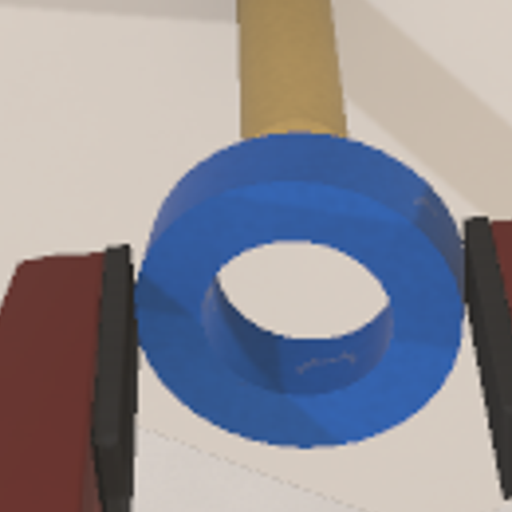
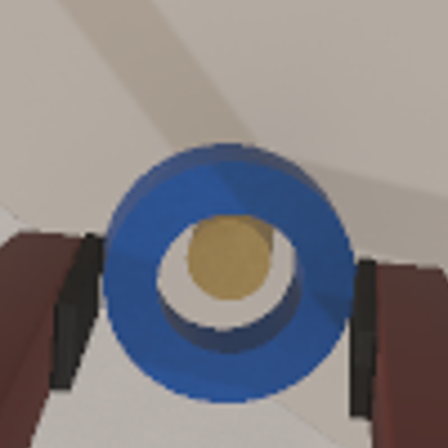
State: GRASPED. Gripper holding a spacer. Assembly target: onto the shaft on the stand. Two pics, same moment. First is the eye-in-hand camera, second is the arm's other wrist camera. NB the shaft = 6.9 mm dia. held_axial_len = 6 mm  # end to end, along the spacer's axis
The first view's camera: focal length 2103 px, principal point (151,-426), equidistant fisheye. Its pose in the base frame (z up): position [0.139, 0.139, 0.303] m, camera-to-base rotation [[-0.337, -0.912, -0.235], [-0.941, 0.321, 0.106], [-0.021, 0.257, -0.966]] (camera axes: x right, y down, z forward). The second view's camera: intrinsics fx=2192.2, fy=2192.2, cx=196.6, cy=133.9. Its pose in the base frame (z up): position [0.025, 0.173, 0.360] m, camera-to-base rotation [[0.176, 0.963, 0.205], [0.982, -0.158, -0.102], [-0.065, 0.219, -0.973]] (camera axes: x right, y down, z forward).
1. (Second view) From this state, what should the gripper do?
Swing the spacer's rear end 8° left, pivoting on its leading end. Shift the spacer 2.2 mm farther from the camera. Then guide it straight on.
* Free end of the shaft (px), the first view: (297,166)
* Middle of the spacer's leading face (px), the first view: (306,265)
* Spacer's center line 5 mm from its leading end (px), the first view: (298,312)
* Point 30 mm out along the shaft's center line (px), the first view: (320,466)
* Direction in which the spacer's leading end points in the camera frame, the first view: [0.16, -0.25, 0.95]
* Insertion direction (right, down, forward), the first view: [0.02, -0.26, 0.97]
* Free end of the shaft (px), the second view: (228,260)
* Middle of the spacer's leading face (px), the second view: (224,261)
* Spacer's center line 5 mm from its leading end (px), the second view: (229,281)
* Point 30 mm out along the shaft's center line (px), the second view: (206,381)
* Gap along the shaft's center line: 8.0 mm
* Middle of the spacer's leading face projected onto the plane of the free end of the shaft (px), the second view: (229,234)
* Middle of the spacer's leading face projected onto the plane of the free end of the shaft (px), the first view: (301,196)
